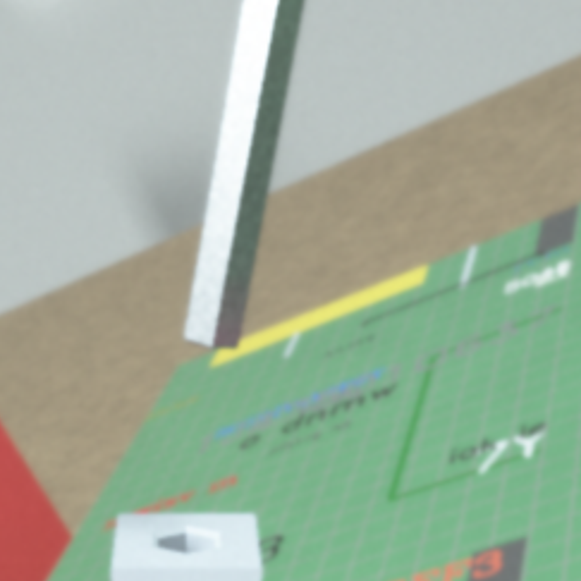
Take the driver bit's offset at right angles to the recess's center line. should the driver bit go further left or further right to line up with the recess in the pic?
further left
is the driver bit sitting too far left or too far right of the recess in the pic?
too far right
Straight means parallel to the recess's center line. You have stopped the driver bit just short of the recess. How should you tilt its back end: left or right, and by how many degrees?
Left, 10.0°
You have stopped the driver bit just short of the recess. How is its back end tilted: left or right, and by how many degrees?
Right, 10.0°
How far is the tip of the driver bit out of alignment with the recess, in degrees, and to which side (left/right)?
10.0 degrees, left
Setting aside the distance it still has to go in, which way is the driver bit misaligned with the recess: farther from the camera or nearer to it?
Farther
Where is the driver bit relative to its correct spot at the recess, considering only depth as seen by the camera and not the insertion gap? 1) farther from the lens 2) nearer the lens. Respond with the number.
1
